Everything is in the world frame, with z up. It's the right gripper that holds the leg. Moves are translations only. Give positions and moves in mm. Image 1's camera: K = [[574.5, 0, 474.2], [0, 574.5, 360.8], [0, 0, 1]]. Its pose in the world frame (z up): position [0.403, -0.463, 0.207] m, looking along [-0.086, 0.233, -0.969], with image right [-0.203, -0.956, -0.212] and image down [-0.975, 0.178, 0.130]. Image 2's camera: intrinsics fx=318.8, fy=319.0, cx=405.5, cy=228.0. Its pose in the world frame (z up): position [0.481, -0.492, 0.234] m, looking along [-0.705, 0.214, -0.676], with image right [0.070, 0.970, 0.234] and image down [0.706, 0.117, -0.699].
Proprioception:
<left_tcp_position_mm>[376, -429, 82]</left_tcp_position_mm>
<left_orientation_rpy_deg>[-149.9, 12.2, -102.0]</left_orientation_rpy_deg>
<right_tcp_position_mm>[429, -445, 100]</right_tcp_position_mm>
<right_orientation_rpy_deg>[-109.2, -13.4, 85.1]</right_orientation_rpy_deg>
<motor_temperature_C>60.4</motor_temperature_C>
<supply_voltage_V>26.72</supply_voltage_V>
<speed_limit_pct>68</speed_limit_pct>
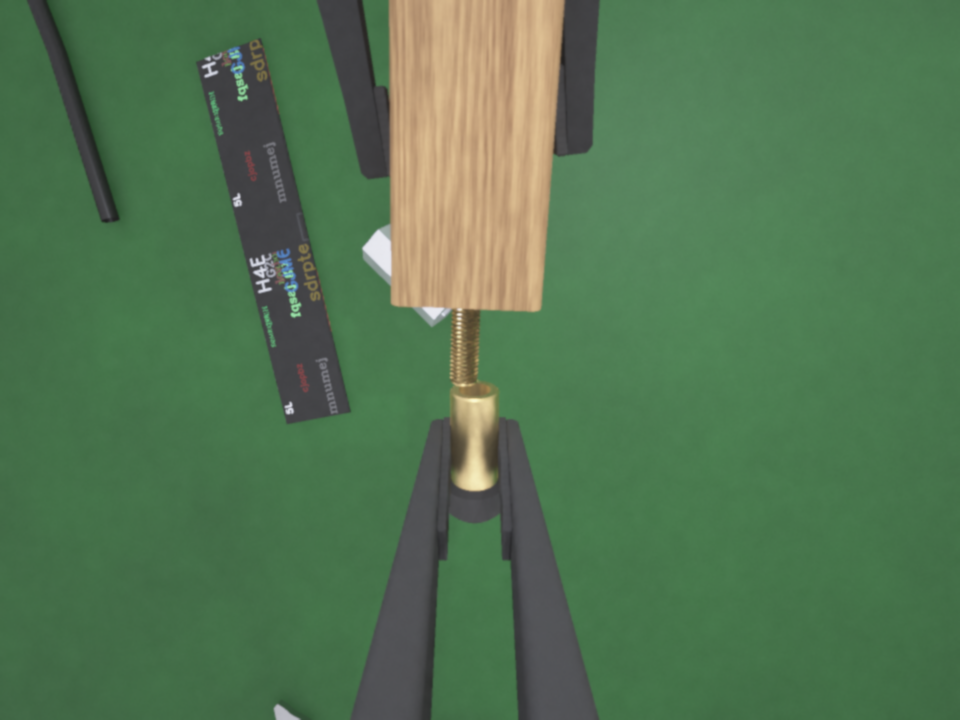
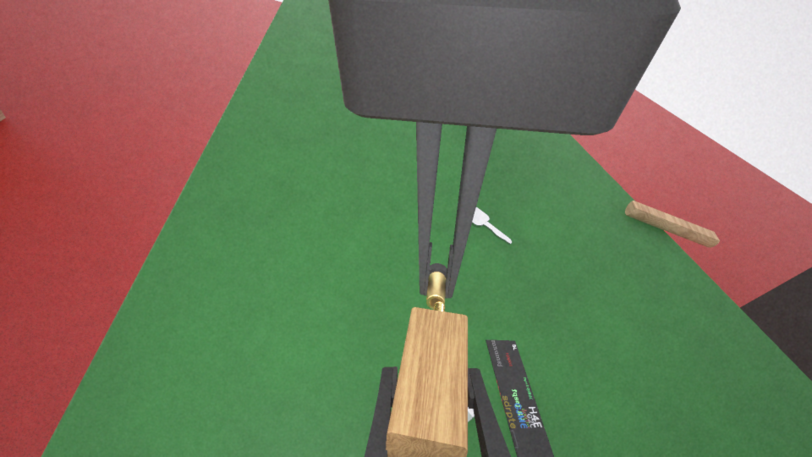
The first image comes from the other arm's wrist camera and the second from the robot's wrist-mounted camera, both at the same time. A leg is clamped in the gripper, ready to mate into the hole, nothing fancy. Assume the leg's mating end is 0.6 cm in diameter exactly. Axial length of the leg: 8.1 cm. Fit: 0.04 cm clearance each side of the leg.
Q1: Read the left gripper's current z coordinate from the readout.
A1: 82
